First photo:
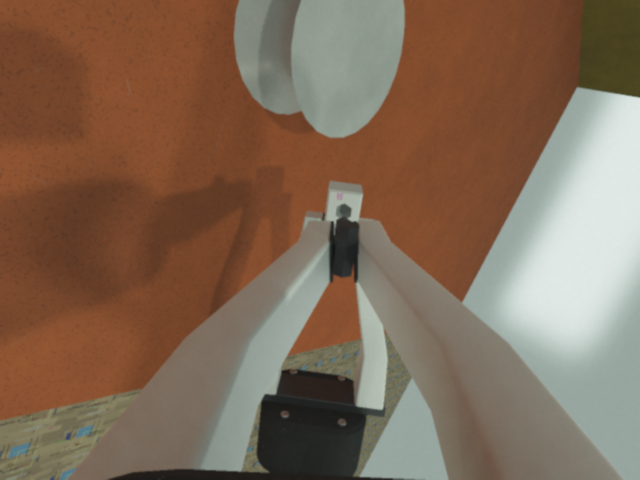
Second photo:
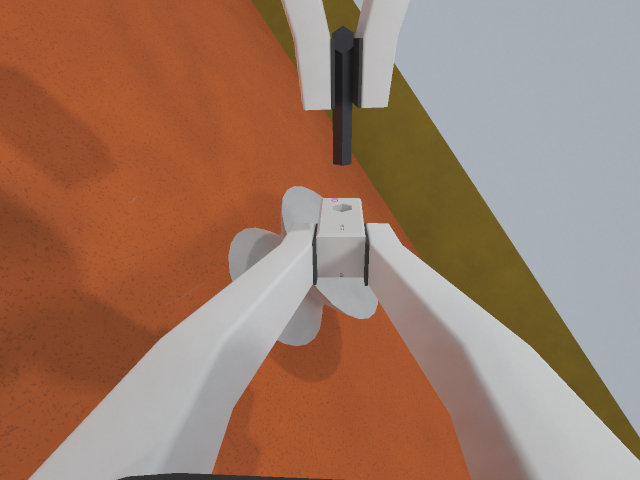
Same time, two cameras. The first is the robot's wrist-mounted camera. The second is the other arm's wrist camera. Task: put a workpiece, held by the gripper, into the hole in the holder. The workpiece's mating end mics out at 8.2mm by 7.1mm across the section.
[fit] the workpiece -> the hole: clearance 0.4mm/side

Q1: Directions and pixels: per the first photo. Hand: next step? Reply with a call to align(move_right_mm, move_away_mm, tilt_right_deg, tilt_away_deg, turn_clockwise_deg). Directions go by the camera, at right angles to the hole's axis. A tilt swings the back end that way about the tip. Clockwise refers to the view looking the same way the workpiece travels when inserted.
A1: align(0.0, -0.1, 0, 1, 0)
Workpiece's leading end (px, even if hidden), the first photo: [343, 224]
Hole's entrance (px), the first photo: [343, 211]
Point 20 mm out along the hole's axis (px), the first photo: [343, 225]
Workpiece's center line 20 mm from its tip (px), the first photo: [343, 239]
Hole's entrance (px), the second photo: [341, 207]
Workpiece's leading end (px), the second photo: [342, 163]
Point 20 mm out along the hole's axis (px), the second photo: [342, 160]
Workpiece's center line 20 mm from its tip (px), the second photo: [342, 109]
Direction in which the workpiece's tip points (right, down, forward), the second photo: [0.02, 0.88, 0.47]
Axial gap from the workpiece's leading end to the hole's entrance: 19 mm
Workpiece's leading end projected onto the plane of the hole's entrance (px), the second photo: [341, 207]
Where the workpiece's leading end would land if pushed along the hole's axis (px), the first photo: [343, 211]
